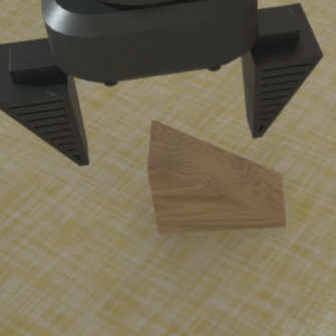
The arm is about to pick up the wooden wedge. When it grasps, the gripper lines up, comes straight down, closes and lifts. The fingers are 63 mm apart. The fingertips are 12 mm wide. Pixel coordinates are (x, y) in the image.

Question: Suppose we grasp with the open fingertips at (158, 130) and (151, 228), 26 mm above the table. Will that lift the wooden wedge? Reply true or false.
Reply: true
